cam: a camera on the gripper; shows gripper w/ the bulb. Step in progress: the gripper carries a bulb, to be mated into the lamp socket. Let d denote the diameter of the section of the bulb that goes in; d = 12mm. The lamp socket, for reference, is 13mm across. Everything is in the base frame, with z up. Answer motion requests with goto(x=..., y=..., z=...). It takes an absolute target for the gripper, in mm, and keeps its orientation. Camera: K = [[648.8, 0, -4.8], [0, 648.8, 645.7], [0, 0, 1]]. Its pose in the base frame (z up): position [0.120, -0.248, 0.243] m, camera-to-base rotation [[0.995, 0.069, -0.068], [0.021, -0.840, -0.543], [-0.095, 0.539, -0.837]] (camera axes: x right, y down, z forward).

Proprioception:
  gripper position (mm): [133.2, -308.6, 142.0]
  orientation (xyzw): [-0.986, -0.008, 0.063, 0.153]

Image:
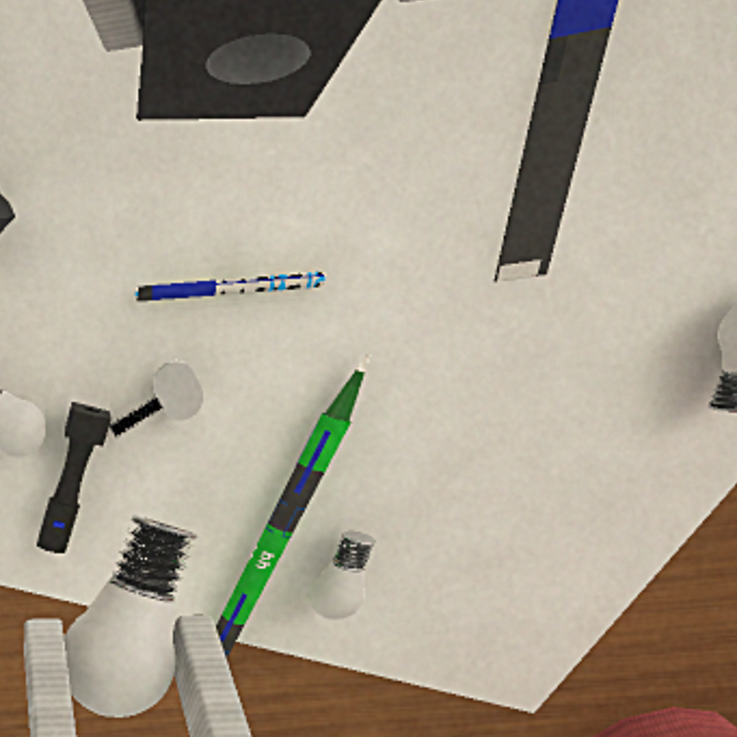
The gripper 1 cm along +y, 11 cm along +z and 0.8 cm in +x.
goto(x=141.2, y=-298.6, z=252.0)

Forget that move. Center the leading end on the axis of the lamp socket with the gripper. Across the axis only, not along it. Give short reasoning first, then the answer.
Now at [133.2, -308.6, 142.0]
Move by [3.8, 0.4, 1.8]
x: 133.2 + 3.8 = 137.0
y: -308.6 + 0.4 = -308.2
z: 142.0 + 1.8 = 143.8
Final answer: goto(x=137.0, y=-308.2, z=143.8)
